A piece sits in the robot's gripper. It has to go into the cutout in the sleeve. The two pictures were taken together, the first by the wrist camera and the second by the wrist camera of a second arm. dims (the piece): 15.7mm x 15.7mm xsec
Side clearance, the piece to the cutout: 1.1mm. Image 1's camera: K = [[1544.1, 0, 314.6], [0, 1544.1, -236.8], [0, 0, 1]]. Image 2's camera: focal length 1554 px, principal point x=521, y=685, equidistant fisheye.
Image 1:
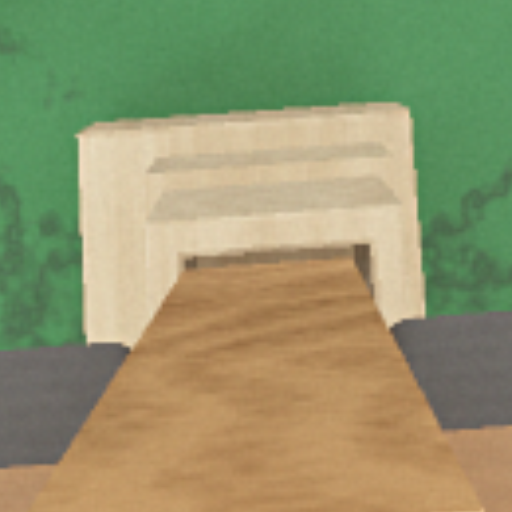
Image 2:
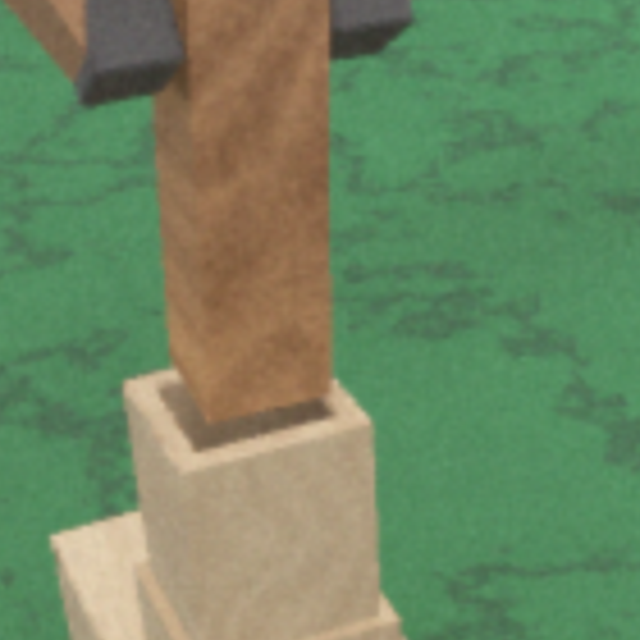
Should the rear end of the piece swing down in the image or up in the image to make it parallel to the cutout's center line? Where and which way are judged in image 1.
down
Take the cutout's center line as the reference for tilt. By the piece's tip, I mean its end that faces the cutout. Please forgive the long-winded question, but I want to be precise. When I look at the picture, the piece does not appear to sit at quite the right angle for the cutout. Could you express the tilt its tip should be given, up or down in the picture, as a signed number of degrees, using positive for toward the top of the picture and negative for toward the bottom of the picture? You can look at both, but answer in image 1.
+3.3°
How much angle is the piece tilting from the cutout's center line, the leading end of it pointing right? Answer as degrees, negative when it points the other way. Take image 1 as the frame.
+1.0
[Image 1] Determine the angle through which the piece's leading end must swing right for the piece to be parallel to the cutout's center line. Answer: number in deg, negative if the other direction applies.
-1.0
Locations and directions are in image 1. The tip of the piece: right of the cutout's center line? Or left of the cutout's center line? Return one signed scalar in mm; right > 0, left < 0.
-1.0
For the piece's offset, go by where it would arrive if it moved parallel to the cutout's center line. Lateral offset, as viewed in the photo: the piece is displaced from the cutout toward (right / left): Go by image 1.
Left
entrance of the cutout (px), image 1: x=282, y=350
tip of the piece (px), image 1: x=272, y=353
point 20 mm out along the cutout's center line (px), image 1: x=287, y=401
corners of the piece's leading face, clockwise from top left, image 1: x=183, y=270, x=351, y=257, x=364, y=437, x=191, y=451
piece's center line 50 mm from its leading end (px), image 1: x=269, y=475
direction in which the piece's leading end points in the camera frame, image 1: [-0.02, 0.22, 0.97]
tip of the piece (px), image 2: x=249, y=377
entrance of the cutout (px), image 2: x=243, y=399
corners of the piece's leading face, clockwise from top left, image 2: x=170, y=361, x=286, y=334, x=331, y=394, x=209, y=424
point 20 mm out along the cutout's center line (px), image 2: x=230, y=254
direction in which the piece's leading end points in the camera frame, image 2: [-0.06, 0.73, 0.69]
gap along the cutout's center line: 3.1 mm
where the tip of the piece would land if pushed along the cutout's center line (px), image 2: x=251, y=398
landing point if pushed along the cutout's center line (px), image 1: x=272, y=346
